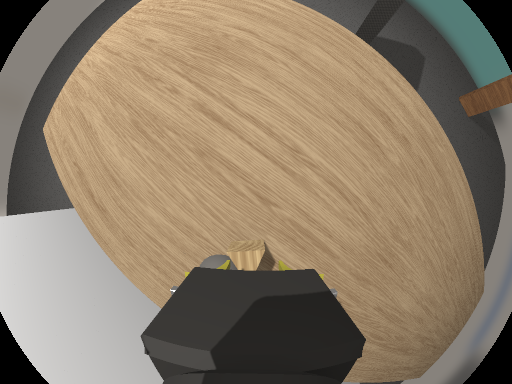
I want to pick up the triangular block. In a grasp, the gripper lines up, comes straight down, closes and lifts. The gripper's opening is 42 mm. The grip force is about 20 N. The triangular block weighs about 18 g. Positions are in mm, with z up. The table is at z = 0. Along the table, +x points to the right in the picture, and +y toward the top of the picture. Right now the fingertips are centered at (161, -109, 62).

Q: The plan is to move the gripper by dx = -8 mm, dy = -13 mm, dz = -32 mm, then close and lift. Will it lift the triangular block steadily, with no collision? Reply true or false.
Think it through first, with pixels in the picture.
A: Open fingertips: (227, 261) and (266, 262)
Their height above the table: 30 mm
Way in: clear.
The fingers overlap it by 8 mm from their tips.
Width at the pads: 27 mm
Once gripped, the pads press on it about 25° from head-on.
Weight: about 18 g
Center of mass: (247, 256), 2 mm horizontally from the middle of where it's gripped
The pads can hold that.
Answer: true
